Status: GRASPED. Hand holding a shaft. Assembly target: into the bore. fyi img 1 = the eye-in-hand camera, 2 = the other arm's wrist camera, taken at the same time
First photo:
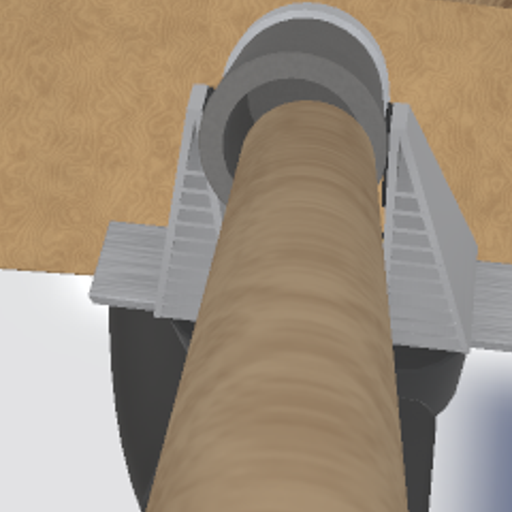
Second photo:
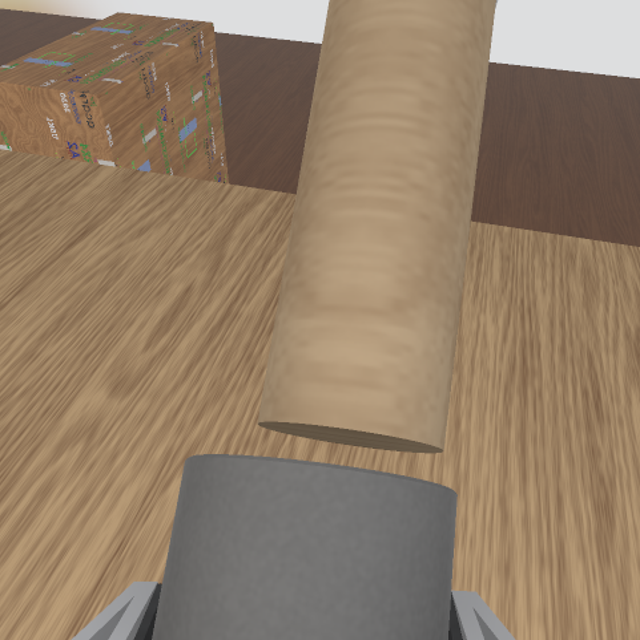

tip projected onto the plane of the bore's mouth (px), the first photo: (309,156)
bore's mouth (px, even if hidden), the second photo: (320,477)
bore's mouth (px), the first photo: (292,148)
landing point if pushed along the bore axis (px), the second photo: (344,479)
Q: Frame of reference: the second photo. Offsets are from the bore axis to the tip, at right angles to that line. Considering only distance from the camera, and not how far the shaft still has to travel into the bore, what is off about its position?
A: It is too close to the camera
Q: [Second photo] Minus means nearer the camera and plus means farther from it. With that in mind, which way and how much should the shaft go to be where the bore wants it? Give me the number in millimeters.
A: +1.3 mm
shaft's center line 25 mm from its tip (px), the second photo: (377,244)
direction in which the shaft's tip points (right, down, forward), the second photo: [-0.15, 0.98, -0.15]
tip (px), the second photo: (349,438)
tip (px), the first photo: (307,165)
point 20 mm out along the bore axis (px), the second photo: (339,323)
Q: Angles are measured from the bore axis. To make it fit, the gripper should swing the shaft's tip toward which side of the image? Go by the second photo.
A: Right
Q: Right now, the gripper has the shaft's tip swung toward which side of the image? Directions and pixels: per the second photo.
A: Left
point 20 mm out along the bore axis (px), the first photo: (282,187)
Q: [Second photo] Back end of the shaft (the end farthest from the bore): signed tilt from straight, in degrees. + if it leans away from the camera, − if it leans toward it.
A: -4.8°
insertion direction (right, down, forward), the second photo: [-0.13, 0.96, -0.23]
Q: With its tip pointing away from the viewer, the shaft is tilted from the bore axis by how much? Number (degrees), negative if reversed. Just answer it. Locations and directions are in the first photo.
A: -4.4
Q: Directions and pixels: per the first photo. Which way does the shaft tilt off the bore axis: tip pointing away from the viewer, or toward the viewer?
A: toward
